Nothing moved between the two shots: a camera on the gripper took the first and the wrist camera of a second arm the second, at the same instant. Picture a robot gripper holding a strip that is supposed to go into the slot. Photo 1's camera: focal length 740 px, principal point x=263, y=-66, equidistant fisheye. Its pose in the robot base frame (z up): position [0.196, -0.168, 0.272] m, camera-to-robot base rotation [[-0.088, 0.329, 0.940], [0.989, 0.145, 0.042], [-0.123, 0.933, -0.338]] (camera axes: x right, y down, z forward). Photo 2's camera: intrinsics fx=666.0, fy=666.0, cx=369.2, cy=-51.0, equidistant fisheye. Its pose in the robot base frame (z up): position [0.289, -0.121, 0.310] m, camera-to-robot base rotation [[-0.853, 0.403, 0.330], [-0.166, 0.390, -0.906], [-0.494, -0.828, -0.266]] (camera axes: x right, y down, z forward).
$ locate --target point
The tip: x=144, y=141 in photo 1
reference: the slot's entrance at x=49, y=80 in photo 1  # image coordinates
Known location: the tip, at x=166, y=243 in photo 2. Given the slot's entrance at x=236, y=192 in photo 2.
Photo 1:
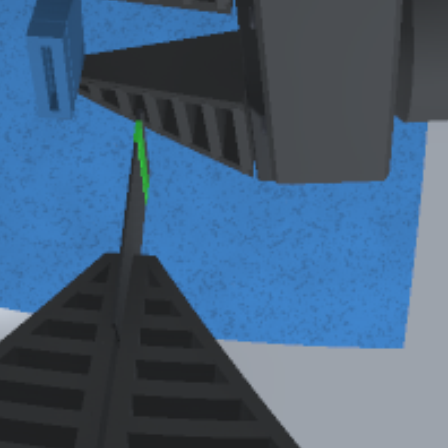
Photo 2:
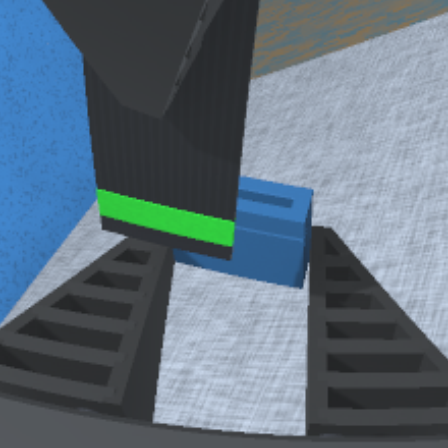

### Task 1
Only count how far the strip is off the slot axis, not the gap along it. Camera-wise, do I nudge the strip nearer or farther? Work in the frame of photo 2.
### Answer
farther
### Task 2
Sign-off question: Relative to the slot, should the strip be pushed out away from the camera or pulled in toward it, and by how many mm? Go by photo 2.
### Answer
Out away from the camera, 19.7 mm
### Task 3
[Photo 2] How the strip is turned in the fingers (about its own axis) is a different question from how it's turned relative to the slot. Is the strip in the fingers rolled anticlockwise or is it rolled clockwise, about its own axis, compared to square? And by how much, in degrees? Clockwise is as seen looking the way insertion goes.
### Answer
4° anticlockwise
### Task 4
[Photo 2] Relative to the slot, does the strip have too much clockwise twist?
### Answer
No.
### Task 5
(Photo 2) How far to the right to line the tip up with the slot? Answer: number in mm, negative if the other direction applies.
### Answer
12.9
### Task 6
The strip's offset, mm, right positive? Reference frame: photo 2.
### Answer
-12.9 mm
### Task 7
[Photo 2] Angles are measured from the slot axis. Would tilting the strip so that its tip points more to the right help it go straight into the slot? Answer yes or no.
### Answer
yes
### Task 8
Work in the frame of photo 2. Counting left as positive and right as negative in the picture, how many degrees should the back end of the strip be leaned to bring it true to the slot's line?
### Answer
6°
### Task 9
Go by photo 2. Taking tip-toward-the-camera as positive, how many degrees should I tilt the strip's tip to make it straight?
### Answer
2 degrees
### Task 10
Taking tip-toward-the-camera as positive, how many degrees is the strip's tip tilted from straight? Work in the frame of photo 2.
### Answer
-2 degrees
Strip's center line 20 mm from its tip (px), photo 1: x=136, y=210
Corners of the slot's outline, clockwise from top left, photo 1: x=40, y=47, x=49, y=47, x=58, y=111, x=49, y=110
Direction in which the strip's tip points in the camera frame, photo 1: [-0.04, -0.48, 0.88]
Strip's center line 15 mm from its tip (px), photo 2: x=164, y=182
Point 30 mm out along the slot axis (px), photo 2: x=229, y=69
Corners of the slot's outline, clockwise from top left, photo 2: x=184, y=176, x=293, y=198, x=291, y=207, x=180, y=184
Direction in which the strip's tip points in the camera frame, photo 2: [-0.19, 0.85, 0.48]
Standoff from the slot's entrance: 12.9 mm
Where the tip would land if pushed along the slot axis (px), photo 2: x=176, y=287
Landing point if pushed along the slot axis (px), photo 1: x=148, y=99
